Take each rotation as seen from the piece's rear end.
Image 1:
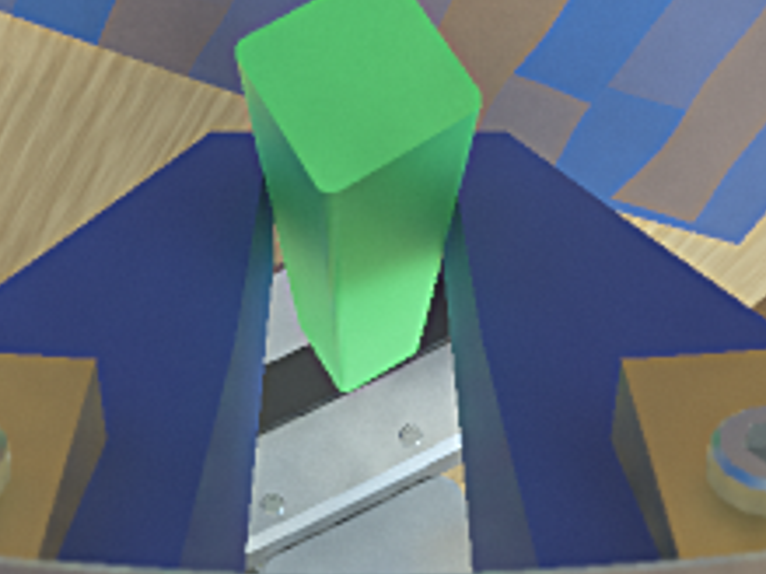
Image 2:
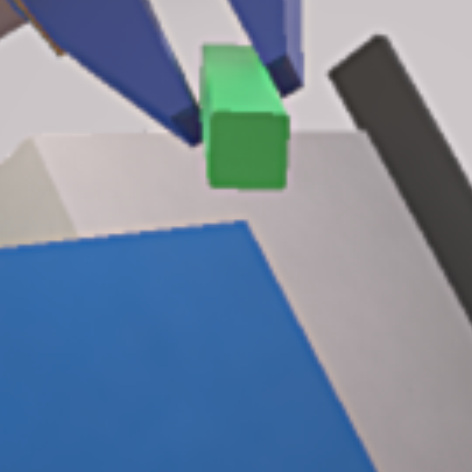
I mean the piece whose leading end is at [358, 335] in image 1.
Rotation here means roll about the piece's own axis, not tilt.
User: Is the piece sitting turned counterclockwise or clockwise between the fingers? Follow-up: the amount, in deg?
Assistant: 32° counterclockwise
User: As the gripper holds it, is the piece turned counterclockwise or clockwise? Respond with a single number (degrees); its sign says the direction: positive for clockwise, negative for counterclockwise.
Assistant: -32
